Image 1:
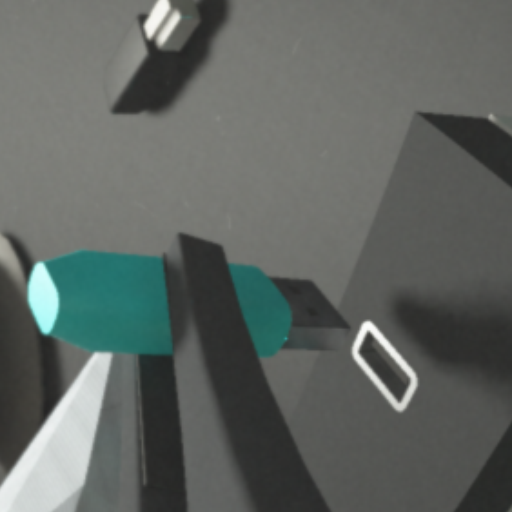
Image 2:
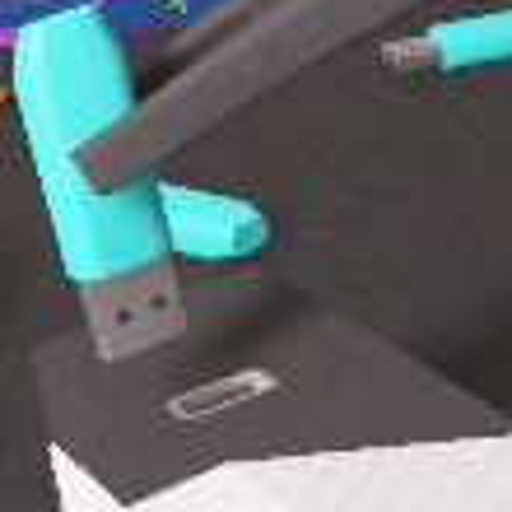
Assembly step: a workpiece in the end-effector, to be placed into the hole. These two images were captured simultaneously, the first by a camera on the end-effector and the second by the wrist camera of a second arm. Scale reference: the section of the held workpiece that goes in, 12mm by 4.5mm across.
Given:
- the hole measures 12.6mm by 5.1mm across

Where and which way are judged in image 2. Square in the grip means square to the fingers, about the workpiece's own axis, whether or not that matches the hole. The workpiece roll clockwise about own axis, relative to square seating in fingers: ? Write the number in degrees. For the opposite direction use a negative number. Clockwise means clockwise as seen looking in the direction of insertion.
-5
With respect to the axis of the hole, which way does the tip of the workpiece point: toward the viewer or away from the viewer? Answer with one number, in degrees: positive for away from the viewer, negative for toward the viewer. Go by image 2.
-7
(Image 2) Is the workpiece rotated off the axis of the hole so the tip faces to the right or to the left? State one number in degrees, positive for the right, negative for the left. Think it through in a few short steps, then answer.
Tip at (145, 345)
30 mm back along its center line: (87, 135)
If it were straight, that would be at (104, 139)
The difference has a component of 16.8 px to the left
At about 7.81 px/mm, that's 16.8 / 7.81 = 2.2 mm
Its tail end leans asin(2.2 / 30) = 4° that way, so its tip points to the right
Final answer: +4
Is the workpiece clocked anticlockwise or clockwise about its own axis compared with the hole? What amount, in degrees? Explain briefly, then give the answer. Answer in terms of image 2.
Across its tip, its midline runs from (105, 361) to (185, 329)
Matched to the hole, that would run from (105, 361) to (185, 329)
So it's rolled about 0°
Final answer: 0 degrees
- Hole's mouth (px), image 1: (384, 365)
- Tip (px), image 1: (325, 314)
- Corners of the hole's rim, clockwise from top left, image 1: (367, 327), (413, 380), (400, 405), (356, 352)
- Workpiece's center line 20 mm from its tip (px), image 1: (217, 308)
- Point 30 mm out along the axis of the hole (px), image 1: (219, 389)
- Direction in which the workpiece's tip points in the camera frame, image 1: [0.90, 0.05, 0.44]
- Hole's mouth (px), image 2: (222, 394)
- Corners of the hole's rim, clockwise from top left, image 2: (173, 404), (254, 372), (271, 384), (189, 416)
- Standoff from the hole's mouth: 8.7 mm
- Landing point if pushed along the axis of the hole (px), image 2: (157, 401)
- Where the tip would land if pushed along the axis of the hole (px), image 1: (368, 310)
